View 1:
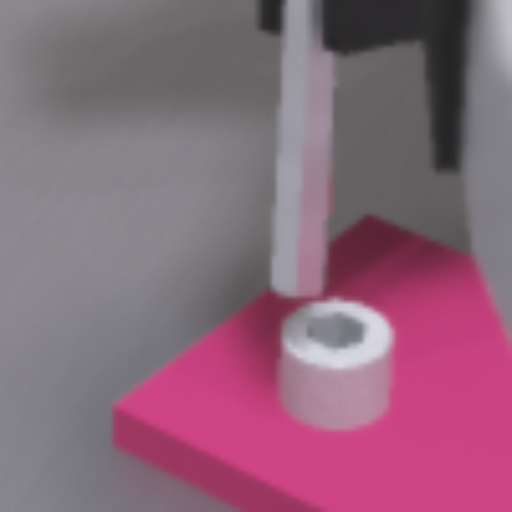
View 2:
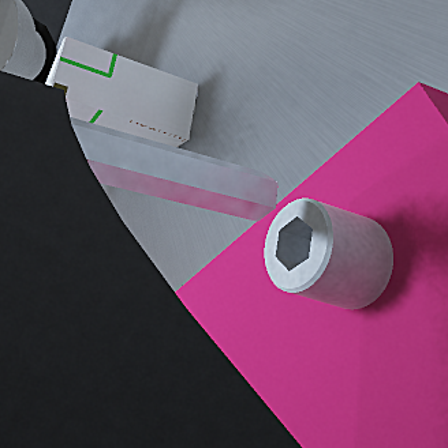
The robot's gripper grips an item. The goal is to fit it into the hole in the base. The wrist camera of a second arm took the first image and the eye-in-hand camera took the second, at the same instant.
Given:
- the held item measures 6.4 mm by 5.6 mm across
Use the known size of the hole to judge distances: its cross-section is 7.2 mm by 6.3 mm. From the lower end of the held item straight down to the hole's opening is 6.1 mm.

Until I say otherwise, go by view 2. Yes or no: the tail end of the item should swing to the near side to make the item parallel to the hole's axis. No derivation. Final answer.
no
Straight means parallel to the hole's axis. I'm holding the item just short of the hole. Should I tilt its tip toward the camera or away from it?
Toward the camera.
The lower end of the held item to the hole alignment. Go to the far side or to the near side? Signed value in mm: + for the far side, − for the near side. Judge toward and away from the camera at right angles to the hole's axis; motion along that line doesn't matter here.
0
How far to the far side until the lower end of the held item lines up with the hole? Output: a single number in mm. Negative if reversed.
0
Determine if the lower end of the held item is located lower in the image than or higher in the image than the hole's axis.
higher
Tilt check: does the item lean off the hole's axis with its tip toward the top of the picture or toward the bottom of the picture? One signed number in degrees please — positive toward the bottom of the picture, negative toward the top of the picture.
-3
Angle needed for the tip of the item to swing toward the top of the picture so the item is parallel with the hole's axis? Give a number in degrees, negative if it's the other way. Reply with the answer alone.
-3
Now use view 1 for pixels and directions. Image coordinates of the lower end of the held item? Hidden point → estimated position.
(298, 287)
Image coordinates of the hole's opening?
(336, 330)
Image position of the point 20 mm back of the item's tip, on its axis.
(307, 117)
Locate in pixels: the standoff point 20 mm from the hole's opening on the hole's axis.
(341, 176)
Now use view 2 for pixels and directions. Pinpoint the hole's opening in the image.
(293, 243)
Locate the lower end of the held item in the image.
(262, 197)
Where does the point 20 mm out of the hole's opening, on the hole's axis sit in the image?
(150, 198)
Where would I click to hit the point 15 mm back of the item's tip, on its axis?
(158, 169)
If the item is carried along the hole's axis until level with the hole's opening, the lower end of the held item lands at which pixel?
(304, 210)
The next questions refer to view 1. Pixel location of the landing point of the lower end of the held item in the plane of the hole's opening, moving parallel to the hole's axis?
(296, 333)
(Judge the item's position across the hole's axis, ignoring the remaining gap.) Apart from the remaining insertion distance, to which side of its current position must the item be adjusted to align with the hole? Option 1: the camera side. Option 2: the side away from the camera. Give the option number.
2
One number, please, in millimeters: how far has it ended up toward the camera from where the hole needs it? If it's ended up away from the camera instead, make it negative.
+1 mm
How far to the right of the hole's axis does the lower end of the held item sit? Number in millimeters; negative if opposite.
-4
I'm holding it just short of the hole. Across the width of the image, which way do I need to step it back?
To the right.
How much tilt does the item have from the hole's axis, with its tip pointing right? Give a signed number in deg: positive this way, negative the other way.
-1
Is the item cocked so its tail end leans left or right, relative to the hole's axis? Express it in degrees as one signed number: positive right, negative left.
1
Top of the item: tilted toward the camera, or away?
Away
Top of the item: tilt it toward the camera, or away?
Toward
